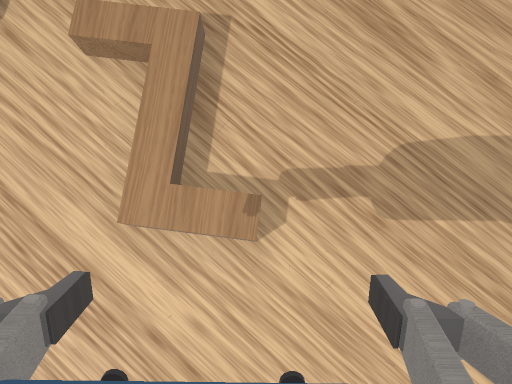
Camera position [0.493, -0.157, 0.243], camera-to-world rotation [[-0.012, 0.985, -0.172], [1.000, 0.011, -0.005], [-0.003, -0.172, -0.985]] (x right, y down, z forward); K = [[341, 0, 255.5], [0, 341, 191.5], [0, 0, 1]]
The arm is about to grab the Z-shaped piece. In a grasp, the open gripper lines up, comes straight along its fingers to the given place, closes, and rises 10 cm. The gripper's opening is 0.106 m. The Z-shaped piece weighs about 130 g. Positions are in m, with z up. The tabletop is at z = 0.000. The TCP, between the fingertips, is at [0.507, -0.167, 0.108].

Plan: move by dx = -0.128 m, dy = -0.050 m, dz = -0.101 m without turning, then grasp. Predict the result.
It's held firmly, and lifts cleanly.
